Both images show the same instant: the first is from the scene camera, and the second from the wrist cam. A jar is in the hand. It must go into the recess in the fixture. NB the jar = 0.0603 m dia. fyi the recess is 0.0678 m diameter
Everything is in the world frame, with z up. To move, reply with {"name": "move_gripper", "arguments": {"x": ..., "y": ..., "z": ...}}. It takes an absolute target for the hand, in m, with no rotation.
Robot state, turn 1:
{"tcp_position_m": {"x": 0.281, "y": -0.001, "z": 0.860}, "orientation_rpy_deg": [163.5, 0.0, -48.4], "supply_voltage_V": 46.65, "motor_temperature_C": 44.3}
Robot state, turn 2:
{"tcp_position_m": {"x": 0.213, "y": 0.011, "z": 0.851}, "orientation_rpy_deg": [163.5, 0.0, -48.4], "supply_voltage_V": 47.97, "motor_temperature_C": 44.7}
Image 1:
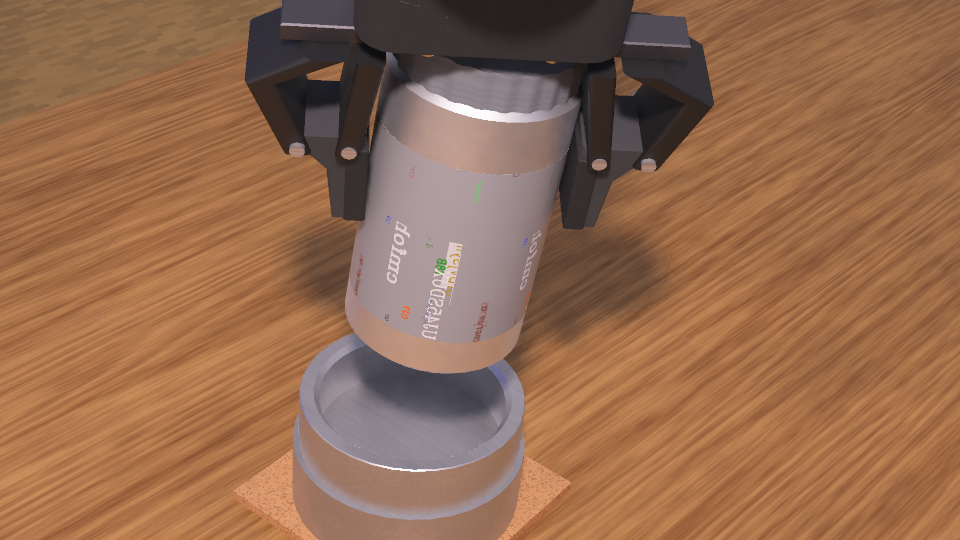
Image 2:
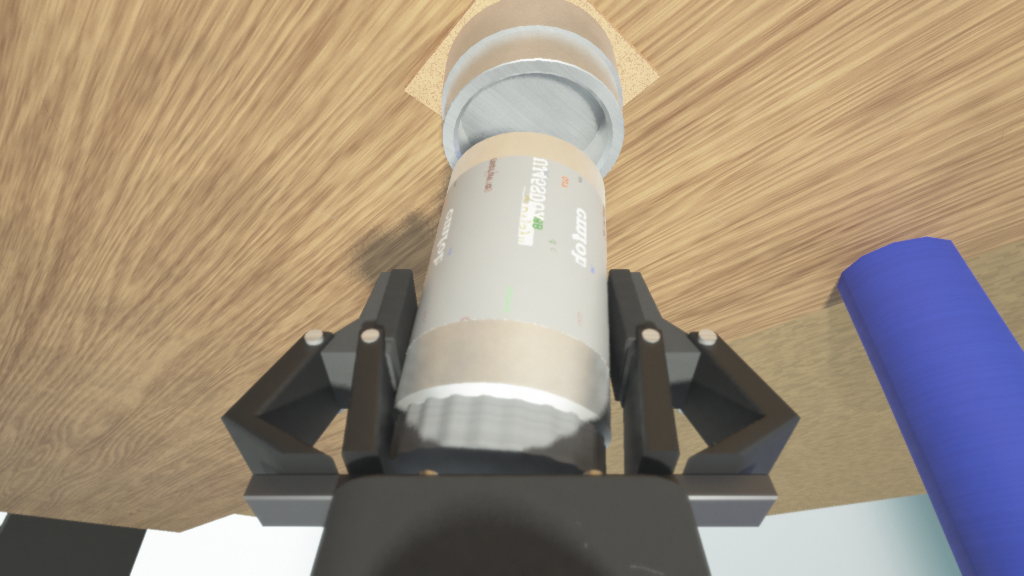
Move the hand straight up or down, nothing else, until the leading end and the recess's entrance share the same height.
{"name": "move_gripper", "arguments": {"x": 0.213, "y": 0.011, "z": 0.810}}
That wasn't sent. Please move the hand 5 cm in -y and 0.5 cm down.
{"name": "move_gripper", "arguments": {"x": 0.213, "y": -0.039, "z": 0.846}}
